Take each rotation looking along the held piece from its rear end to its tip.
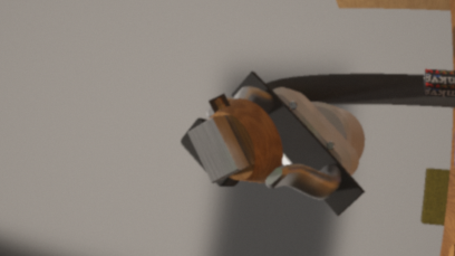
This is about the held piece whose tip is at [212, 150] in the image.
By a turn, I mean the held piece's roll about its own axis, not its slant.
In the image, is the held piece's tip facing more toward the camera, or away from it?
Toward
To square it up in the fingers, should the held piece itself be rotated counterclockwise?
No
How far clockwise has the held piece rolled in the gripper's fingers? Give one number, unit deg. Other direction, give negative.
-17.7
